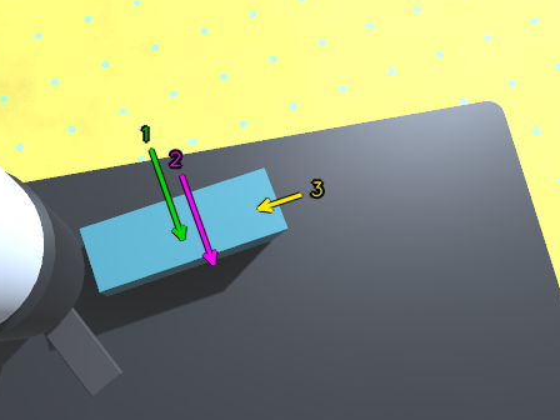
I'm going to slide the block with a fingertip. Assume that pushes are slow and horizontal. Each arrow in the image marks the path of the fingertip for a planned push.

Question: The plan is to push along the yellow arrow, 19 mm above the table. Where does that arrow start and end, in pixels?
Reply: From (300, 195) to (260, 208)

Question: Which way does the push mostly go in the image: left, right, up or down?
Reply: left

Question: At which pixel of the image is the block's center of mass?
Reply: (182, 234)

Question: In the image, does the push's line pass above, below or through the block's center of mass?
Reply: Through it

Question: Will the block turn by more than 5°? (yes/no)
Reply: no
